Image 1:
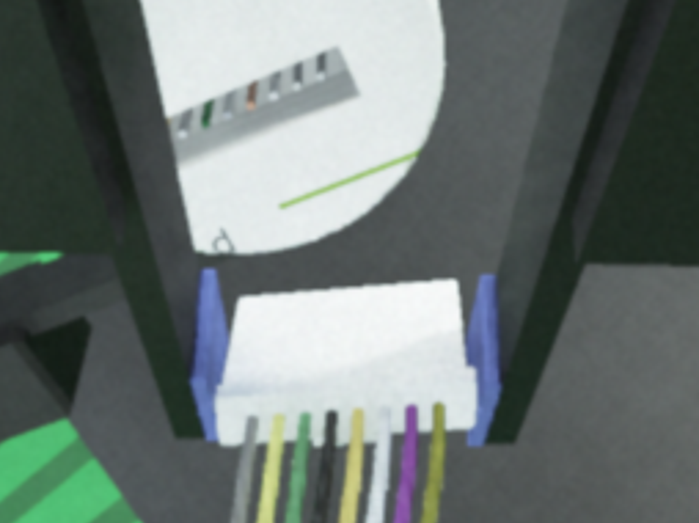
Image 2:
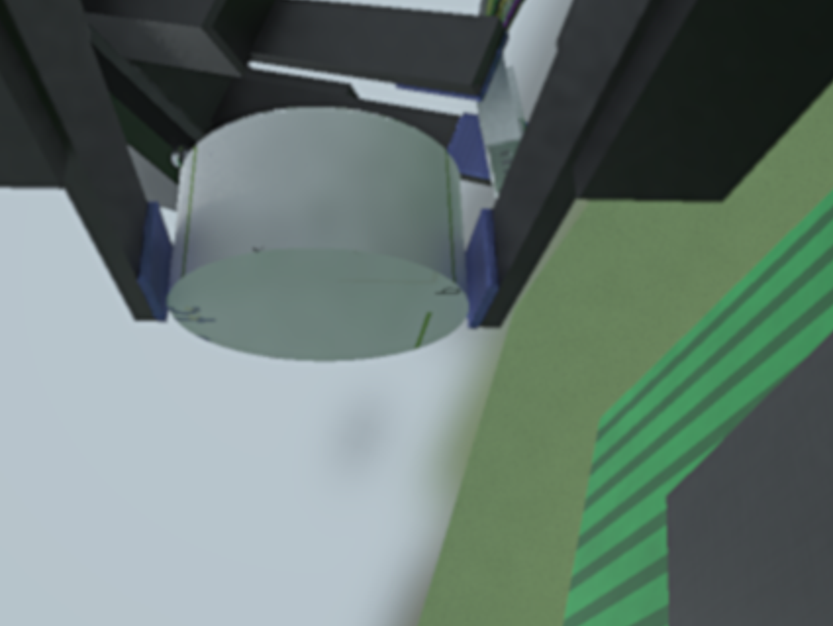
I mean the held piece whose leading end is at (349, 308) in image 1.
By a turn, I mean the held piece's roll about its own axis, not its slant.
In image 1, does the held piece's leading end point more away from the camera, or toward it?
away
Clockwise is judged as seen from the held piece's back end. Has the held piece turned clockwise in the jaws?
no
